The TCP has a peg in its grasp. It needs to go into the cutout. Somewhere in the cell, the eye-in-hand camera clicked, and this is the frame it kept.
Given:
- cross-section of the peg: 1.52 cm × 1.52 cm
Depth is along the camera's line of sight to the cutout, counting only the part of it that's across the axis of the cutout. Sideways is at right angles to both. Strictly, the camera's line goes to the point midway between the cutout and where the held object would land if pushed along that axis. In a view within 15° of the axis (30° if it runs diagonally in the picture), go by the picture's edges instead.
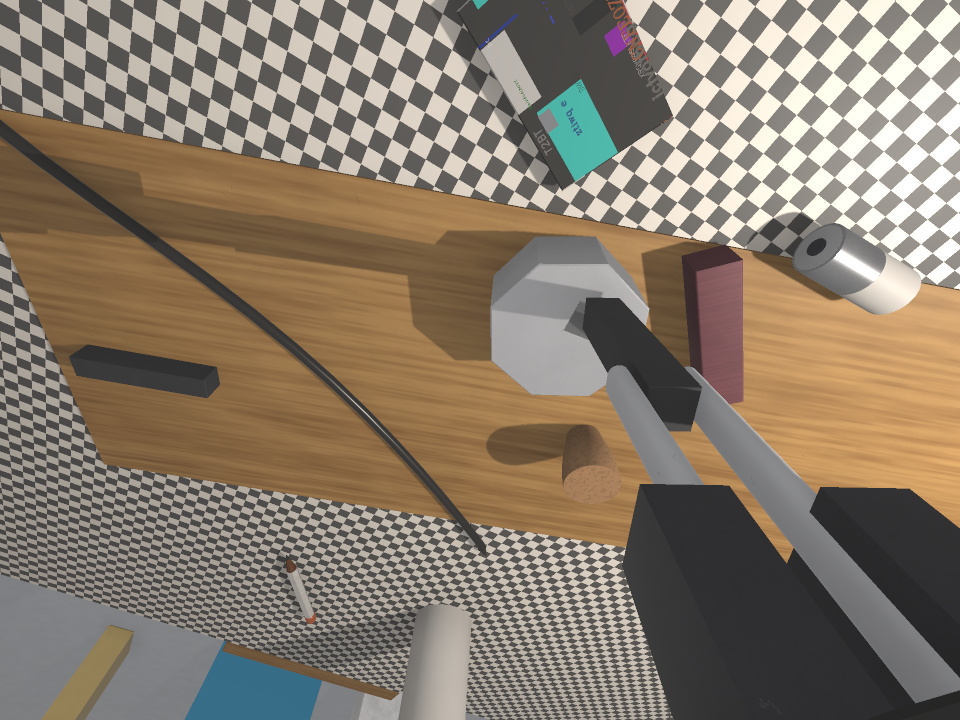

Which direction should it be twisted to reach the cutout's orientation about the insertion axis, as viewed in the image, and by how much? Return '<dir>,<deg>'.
clockwise,21

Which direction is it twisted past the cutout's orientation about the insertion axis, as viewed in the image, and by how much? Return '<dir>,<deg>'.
counterclockwise,21

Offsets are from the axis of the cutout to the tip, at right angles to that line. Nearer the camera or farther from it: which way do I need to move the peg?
Farther from it.

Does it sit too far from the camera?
No.

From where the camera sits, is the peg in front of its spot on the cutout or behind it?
in front

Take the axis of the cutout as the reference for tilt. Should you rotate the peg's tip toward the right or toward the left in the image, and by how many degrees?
Toward the right, 6°

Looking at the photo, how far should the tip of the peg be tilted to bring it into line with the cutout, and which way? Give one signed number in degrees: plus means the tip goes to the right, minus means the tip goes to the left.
6°

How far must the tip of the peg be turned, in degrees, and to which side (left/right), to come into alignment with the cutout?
6 degrees, right

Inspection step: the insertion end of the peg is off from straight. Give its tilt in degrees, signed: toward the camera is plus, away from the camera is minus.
-7°

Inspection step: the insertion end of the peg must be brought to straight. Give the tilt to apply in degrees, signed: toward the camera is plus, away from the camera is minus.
7°

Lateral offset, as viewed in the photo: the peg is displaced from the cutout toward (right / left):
Right
